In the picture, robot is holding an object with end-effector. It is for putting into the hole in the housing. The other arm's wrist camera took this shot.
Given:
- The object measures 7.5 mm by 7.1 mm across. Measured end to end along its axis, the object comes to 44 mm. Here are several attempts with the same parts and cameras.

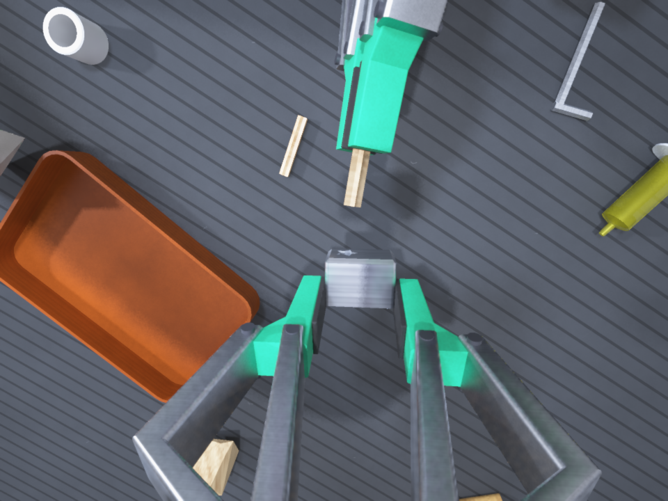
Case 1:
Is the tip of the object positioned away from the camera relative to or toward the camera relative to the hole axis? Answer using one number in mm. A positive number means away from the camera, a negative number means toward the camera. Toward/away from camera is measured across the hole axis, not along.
0
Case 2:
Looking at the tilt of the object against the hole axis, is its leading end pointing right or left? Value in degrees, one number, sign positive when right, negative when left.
-9
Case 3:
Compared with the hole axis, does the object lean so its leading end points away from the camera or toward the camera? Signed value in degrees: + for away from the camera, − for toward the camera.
-5
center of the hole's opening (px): (346, 252)

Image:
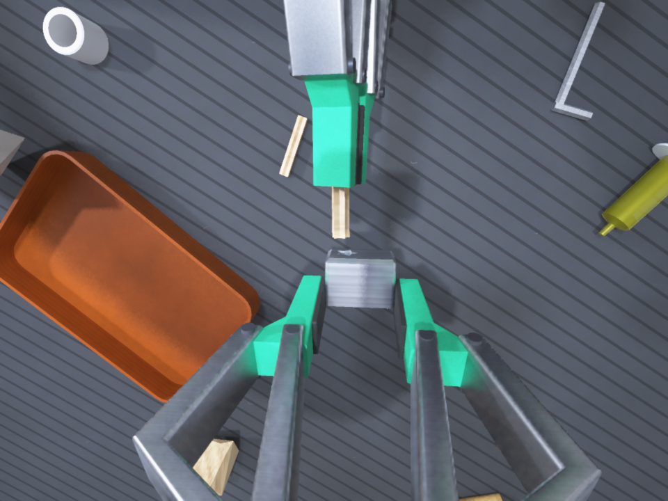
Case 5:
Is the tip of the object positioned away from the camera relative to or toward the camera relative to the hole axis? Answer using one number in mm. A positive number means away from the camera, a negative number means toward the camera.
1
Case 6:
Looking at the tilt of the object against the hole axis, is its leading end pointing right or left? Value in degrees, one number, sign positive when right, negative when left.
1
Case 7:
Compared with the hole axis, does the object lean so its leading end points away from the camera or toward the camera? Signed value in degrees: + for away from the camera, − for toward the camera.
-7
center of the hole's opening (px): (346, 252)

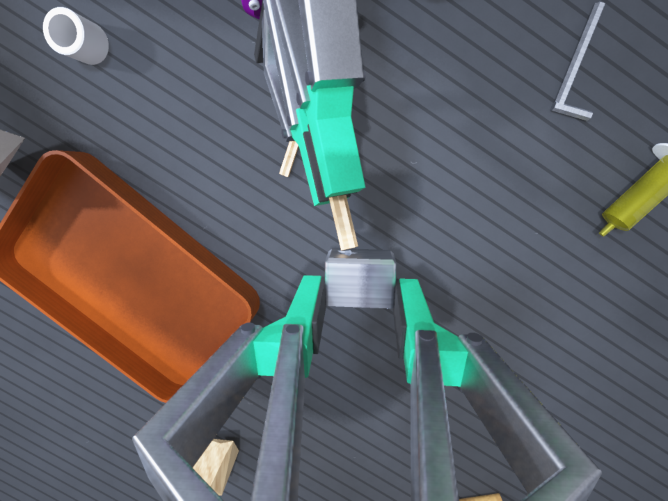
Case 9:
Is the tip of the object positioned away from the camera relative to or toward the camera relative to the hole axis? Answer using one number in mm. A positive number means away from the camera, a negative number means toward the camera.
0
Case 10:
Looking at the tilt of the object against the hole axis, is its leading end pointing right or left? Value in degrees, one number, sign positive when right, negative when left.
14
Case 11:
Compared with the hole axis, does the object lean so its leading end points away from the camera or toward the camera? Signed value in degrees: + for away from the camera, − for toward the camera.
-15
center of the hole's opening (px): (346, 252)

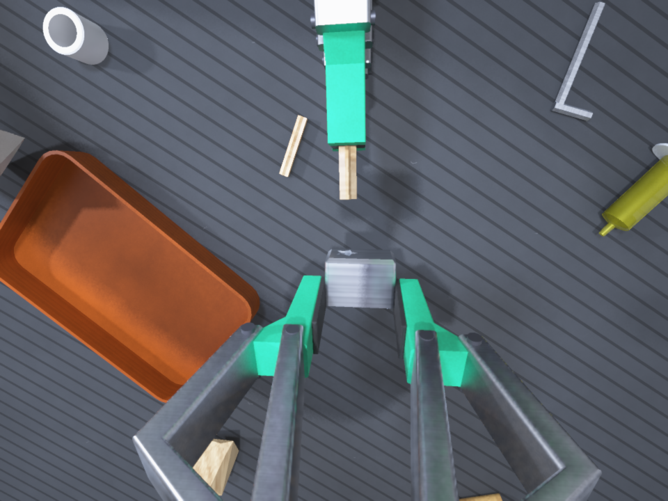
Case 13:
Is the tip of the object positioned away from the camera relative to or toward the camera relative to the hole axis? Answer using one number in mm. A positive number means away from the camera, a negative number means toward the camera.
11
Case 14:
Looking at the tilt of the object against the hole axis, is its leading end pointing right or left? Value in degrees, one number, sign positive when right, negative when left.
2
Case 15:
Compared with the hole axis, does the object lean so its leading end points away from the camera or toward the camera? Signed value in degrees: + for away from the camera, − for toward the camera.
-7
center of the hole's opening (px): (346, 252)

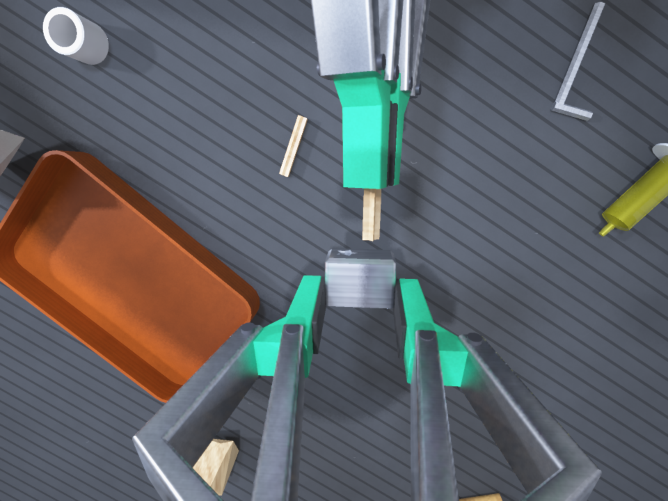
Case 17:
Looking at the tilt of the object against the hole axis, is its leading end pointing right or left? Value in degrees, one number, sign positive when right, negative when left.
0
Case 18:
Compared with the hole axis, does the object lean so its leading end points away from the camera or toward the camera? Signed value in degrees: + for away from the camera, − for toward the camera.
0
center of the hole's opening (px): (346, 252)

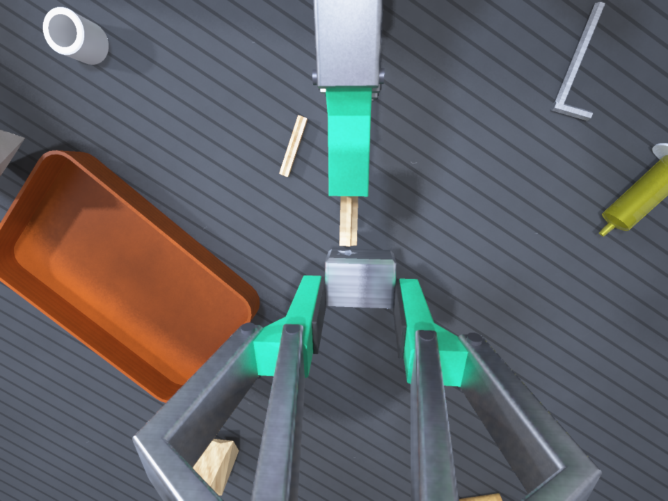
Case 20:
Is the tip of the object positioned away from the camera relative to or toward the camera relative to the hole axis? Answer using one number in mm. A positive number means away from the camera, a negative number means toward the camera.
-2
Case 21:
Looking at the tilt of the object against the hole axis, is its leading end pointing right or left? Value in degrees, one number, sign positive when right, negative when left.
-1
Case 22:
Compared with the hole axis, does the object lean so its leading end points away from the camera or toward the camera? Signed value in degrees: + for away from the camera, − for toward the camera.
-5
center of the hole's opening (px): (346, 252)
